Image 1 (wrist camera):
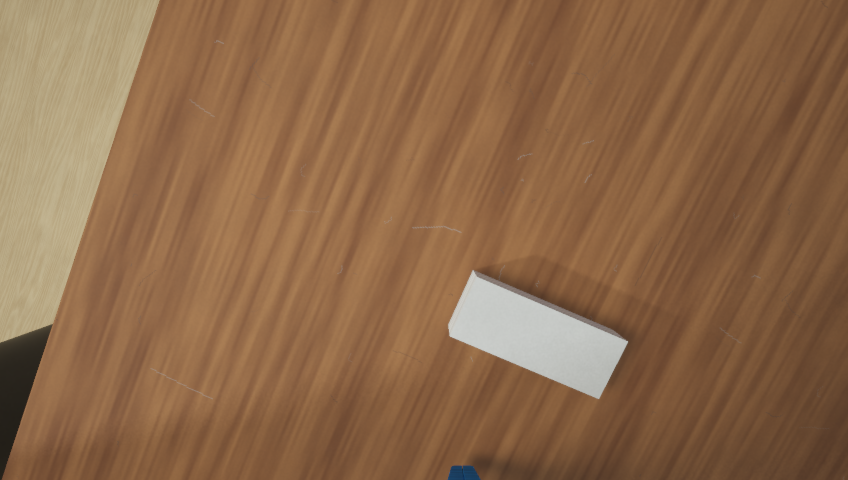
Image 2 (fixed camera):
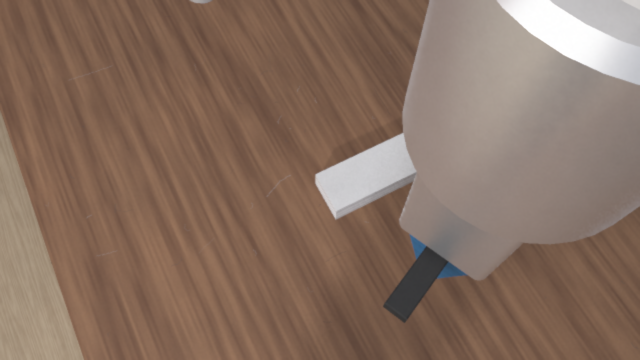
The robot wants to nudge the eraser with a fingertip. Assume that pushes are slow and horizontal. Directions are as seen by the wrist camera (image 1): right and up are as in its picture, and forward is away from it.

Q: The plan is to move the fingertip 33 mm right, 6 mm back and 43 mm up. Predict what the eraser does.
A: It slides, and turns counterclockwise by about 20° (seen from above).

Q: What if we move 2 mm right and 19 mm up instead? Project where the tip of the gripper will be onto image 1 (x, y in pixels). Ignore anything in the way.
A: (467, 416)

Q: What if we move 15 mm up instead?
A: (462, 427)

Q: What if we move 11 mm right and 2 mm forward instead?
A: (490, 467)
